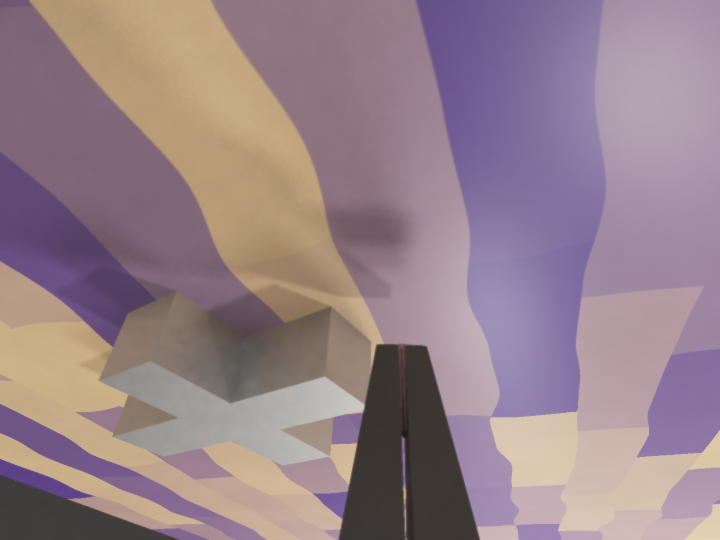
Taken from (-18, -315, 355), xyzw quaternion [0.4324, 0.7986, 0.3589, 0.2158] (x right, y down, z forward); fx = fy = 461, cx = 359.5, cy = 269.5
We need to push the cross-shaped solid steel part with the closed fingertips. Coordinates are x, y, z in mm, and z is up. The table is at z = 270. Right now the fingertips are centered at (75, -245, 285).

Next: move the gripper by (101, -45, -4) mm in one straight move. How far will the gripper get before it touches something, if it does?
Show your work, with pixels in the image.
Path of the gripper's tip: (400, 348) to (160, 413)
Height above the table: 15 mm to 11 mm
After 10 mm, a finger hits the cross-shaped solid steel part at (342, 390).
Answer: About 10 mm

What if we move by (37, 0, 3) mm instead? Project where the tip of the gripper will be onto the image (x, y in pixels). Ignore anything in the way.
(336, 402)
